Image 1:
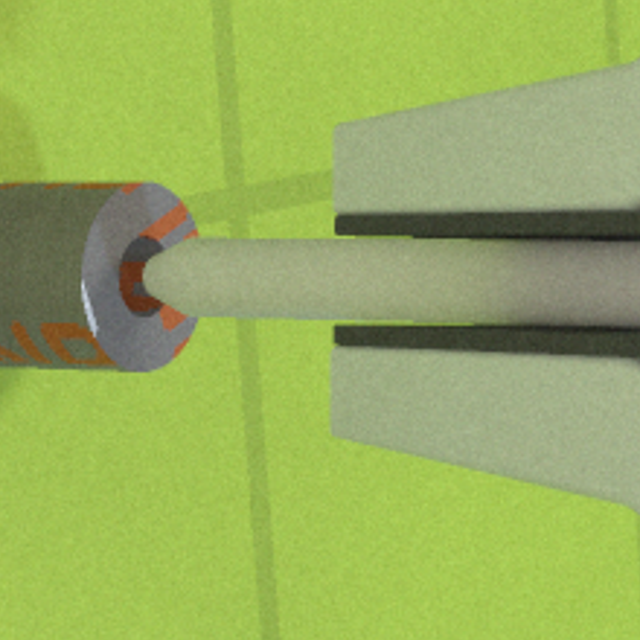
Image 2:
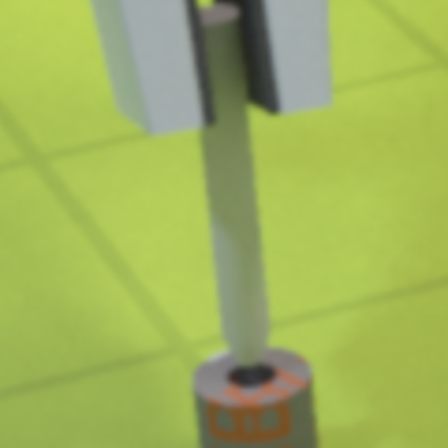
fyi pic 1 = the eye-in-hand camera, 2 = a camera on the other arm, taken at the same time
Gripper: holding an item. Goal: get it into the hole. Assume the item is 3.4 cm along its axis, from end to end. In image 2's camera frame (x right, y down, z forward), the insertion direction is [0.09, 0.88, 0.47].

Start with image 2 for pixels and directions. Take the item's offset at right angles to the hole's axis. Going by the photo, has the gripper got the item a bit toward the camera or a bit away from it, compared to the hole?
A bit away from the camera, 0.6 mm.

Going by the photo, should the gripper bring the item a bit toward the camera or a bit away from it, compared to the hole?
A bit toward the camera, 0.6 mm.

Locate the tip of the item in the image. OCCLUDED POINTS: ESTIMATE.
(249, 359)

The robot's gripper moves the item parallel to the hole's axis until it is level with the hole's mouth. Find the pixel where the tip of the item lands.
(250, 372)

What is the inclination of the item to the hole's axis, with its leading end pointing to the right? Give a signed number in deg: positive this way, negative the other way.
0

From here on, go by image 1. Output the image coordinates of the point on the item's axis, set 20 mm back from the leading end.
(446, 281)

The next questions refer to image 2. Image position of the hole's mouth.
(251, 375)

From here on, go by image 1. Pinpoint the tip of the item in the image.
(156, 276)

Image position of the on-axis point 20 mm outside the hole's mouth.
(434, 280)

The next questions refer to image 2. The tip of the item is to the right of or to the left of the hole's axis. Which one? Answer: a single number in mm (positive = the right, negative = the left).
-0.1

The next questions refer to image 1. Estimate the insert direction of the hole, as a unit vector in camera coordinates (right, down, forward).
[-0.86, -0.01, 0.52]

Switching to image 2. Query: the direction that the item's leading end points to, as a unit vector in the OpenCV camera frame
[0.10, 0.89, 0.45]

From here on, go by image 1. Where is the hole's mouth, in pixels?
(145, 276)

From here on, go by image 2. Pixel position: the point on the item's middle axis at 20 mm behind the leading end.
(227, 158)

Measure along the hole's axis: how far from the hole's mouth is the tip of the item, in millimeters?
1.3 mm

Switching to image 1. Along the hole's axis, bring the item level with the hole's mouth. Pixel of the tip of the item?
(138, 276)

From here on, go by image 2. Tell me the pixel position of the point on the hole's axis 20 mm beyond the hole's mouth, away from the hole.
(231, 176)

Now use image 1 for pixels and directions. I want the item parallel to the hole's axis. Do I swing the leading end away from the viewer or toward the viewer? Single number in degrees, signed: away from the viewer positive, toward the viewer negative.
-1
